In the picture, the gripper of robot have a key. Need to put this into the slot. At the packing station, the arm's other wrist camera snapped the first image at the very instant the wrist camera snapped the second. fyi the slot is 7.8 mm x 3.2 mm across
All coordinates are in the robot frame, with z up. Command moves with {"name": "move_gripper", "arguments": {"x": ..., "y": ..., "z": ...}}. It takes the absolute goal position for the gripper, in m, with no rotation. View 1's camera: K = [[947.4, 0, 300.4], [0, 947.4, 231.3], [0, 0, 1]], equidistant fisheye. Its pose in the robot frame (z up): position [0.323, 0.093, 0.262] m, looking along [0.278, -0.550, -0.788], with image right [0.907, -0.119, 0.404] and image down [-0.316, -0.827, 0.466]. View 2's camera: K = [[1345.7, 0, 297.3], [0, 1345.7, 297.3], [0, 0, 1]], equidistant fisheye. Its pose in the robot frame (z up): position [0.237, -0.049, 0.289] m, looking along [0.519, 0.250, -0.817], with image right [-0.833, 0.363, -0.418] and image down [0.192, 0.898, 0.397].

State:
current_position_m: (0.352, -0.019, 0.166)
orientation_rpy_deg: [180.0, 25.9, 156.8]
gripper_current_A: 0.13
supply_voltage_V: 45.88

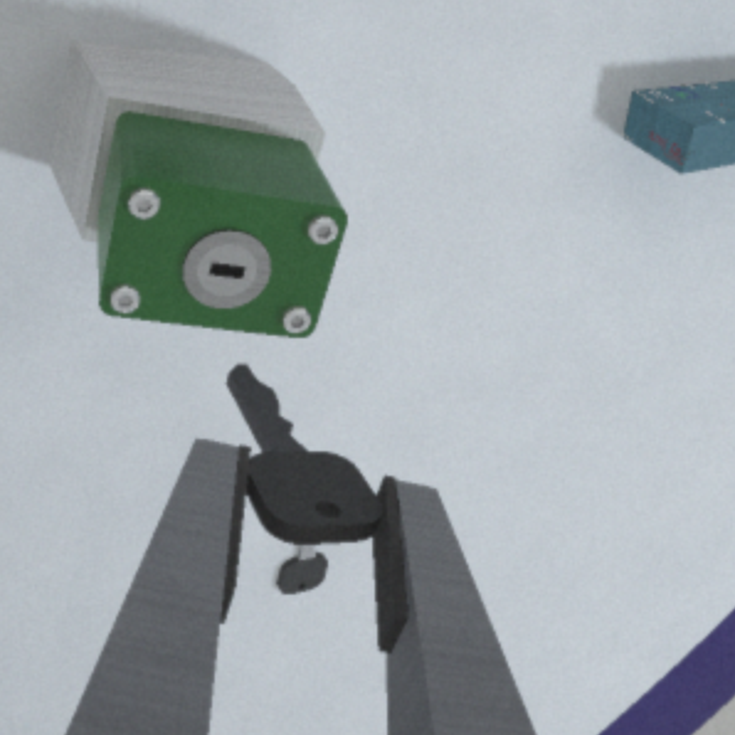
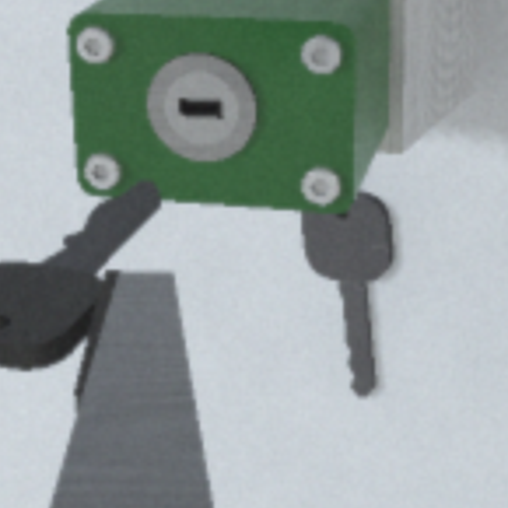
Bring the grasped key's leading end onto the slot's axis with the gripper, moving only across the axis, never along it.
{"name": "move_gripper", "arguments": {"x": 0.354, "y": -0.020, "z": 0.167}}
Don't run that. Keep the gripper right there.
{"name": "move_gripper", "arguments": {"x": 0.352, "y": -0.019, "z": 0.166}}
